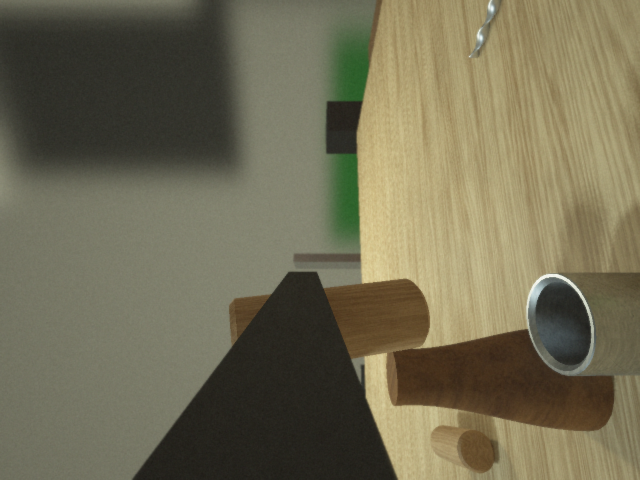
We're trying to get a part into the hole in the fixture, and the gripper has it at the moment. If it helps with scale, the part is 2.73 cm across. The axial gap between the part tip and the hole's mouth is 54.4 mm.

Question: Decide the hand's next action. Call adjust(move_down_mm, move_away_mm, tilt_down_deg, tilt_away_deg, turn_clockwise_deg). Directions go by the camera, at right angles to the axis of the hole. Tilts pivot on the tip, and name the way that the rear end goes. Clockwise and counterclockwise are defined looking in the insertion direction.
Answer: adjust(4.3, -3.6, -7, 13, 0)
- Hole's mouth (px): x=555, y=322
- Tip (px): x=413, y=311
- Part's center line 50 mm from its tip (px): x=292, y=329
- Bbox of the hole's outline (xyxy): [530, 282, 586, 365]
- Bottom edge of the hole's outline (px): x=561, y=365
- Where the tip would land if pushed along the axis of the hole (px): x=547, y=311
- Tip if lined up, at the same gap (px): x=417, y=322
